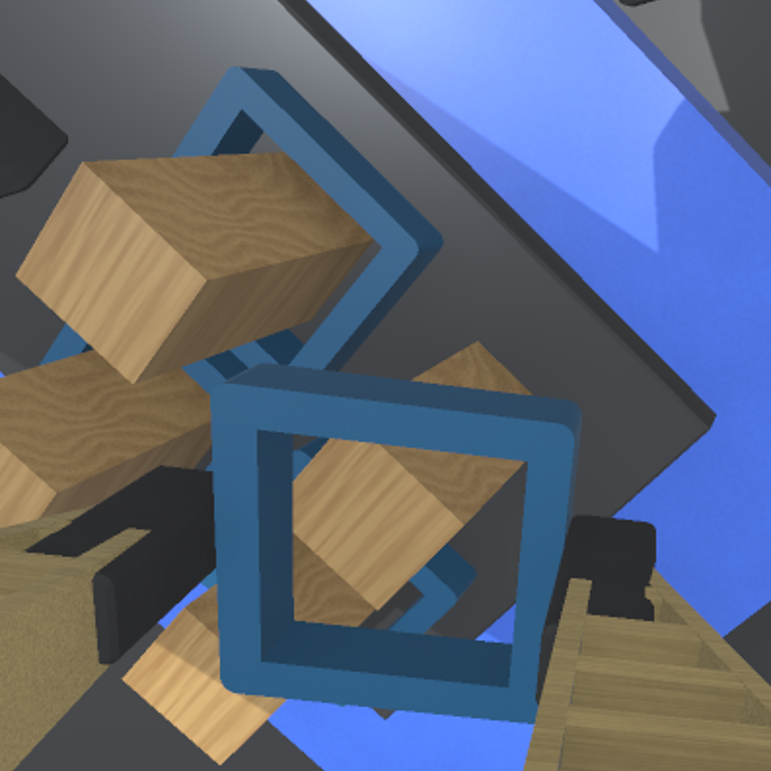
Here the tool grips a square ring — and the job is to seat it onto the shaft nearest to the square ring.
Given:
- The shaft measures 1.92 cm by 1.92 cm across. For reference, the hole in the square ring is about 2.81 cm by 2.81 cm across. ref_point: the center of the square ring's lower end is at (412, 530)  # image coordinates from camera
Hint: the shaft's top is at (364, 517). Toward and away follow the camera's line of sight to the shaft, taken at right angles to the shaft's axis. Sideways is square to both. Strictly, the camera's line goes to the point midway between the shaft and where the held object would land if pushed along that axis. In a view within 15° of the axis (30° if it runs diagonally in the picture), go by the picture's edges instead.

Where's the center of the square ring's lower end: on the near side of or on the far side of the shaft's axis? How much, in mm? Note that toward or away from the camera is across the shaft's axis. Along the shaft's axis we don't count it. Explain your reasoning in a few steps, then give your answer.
Leading end at (412, 530), shaft at (364, 517)
Gap along the axis ≈ 4.5 mm
Pushed straight on, it lands at (429, 514)
Its miss has a component of 49.7 px to the near side
Scale that way ≈ 6.54 px/mm
Offset = 49.7 / 6.54 = 7.6 mm
Answer: near side, 7.6 mm
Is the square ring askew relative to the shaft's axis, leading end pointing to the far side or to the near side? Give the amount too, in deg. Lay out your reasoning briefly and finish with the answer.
If it were straight, the square ring would be seen about 39° from end-on
It's seen about 30° from end-on
Its tail end leans 39 - 30 = 9° to the near side, so its leading end points to the far side
Answer: far side, 9 deg
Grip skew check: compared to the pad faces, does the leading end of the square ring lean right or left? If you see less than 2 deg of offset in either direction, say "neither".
neither
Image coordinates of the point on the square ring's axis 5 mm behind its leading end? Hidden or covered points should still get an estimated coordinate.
(399, 549)
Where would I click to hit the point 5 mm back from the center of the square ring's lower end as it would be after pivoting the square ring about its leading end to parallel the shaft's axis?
(391, 550)
